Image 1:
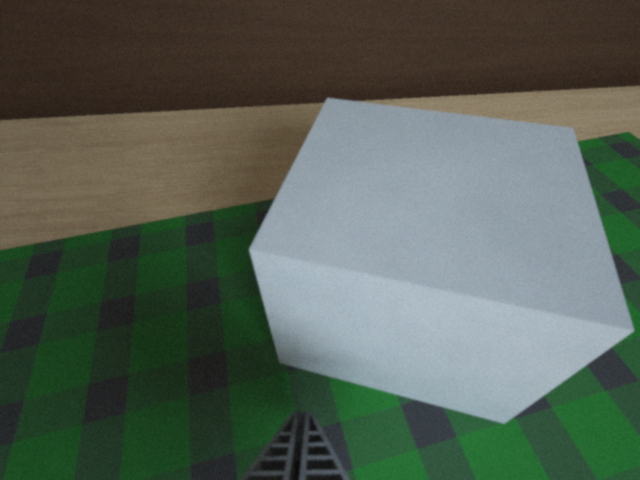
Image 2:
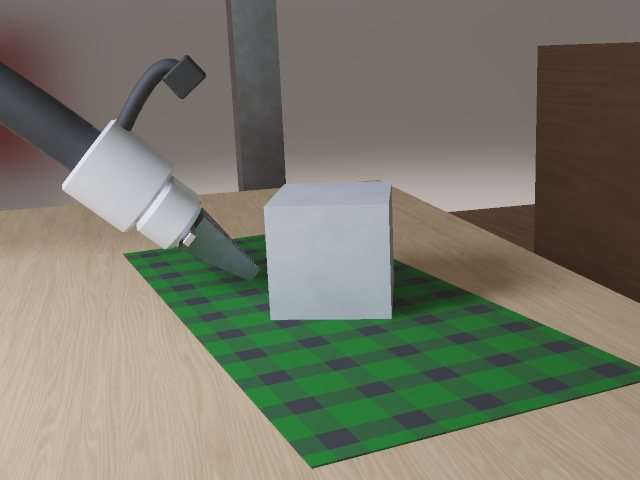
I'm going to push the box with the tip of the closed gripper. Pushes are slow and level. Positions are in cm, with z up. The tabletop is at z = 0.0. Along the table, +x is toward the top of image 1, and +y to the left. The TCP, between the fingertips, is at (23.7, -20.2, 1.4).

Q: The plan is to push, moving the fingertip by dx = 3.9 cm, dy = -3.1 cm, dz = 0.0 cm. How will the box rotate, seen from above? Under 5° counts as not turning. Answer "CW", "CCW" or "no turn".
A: no turn

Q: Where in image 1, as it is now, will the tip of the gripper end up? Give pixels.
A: (369, 338)

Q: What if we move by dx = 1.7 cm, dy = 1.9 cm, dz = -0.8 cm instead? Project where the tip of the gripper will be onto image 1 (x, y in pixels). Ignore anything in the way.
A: (263, 391)

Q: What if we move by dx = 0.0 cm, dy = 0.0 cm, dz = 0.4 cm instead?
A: (302, 423)
